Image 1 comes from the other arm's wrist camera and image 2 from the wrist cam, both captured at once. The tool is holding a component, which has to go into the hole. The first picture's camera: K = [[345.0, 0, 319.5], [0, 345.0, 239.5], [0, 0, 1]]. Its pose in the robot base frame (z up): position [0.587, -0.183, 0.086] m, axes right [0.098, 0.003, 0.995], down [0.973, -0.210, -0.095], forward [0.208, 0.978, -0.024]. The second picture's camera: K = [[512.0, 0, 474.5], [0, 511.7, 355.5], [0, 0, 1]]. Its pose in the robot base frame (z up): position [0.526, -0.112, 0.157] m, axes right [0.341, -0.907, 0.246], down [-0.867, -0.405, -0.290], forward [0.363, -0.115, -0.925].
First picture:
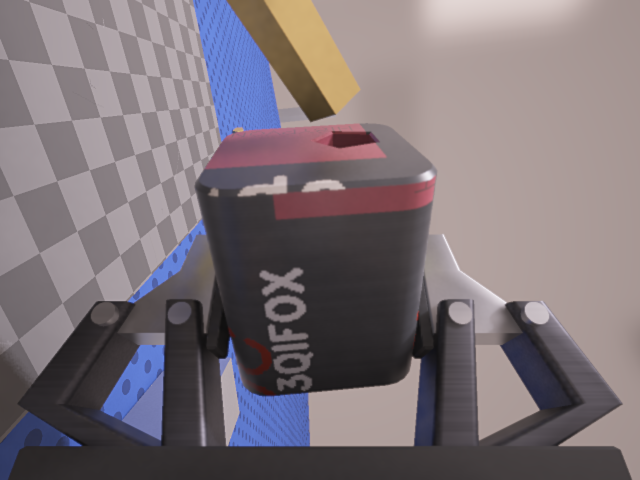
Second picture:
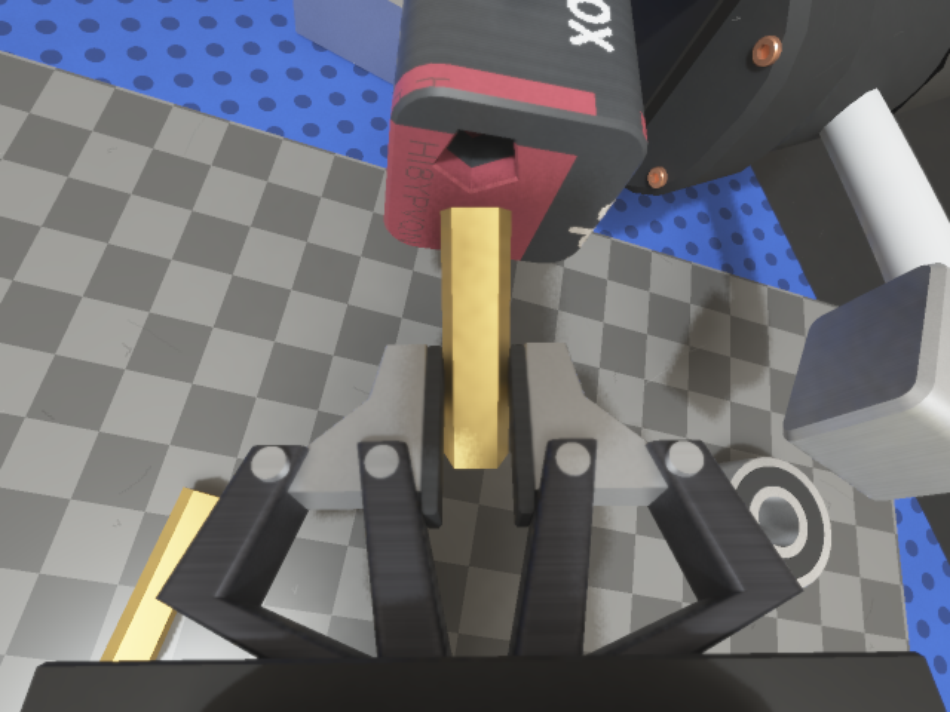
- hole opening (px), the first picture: (346, 138)
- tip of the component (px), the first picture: (334, 103)
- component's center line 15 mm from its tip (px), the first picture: (288, 28)
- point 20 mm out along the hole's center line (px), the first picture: (346, 24)
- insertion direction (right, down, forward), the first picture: [0.04, 0.86, 0.51]
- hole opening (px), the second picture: (479, 163)
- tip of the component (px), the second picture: (475, 210)
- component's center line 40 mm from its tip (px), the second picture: (476, 452)
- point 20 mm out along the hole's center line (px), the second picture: (476, 275)
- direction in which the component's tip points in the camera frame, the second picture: [0.00, -0.98, -0.20]
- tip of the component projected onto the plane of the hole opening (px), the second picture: (476, 173)
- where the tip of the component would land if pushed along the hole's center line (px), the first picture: (334, 139)
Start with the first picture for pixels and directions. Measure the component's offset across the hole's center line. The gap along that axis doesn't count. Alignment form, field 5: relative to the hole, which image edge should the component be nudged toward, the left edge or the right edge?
Right edge
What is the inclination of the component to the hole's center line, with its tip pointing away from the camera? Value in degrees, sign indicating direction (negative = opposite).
+13
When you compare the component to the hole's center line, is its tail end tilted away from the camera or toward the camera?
toward
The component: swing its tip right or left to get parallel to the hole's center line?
left
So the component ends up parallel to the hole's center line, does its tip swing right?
no
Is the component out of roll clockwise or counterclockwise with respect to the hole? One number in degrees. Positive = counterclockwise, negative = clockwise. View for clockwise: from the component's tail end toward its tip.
+12
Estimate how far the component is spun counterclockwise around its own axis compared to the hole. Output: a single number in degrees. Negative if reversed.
+12
